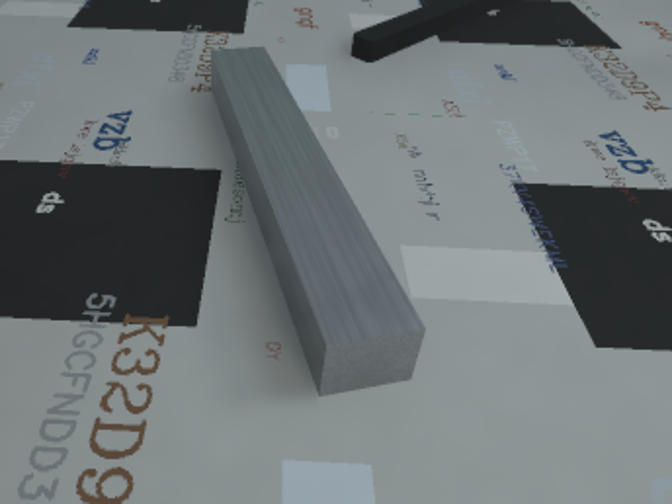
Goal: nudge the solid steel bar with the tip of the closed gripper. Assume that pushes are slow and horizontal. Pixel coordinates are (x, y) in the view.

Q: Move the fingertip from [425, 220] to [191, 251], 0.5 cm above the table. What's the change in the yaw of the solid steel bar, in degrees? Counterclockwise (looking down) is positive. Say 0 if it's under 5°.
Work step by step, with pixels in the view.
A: In the view, it goes mostly left.
The center of mass is at [283, 170]. Projected to the push's height, it's at [282, 184].
The push's line passes below the center of mass.
Pushing left, below the center of mass, turns it clockwise.
Answer: -36
